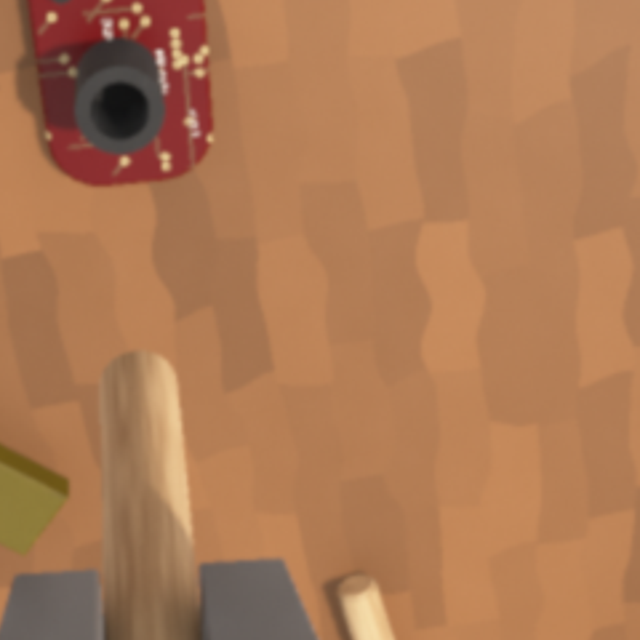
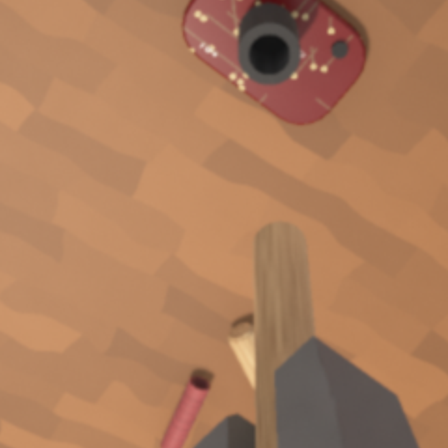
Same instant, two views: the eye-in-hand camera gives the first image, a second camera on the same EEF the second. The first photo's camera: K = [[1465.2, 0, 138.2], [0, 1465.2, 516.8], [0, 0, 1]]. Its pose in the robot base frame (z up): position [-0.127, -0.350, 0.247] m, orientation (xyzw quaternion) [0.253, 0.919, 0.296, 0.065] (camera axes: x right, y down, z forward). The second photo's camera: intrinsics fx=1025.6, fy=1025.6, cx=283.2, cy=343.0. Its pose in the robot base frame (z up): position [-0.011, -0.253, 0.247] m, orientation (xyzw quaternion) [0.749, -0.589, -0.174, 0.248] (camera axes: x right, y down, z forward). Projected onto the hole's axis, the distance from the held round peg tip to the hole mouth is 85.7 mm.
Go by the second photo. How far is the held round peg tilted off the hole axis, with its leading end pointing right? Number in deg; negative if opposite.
0
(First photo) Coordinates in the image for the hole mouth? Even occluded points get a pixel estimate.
(120, 111)
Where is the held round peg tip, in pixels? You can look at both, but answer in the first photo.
(138, 380)
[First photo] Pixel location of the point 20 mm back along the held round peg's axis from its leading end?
(143, 479)
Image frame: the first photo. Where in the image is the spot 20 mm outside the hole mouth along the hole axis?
(122, 158)
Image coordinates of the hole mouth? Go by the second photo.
(269, 54)
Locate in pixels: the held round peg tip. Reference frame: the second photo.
(279, 242)
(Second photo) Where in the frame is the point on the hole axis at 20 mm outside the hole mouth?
(271, 87)
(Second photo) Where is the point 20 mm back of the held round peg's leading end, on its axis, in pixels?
(283, 311)
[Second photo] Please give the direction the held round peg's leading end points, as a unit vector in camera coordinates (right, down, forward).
[-0.03, -0.58, 0.82]
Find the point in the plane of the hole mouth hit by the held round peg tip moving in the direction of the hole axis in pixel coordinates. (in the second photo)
(268, 55)
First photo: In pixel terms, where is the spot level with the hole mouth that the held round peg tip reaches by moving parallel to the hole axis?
(121, 111)
